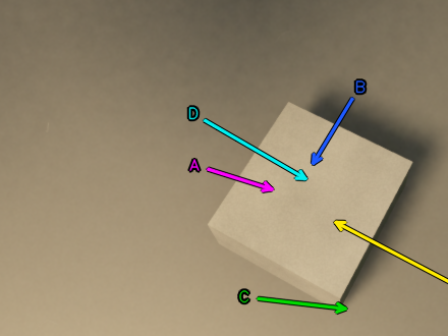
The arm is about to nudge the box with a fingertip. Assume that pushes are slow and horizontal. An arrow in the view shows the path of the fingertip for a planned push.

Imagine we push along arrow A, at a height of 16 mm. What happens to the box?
It slides along with almost no turn.
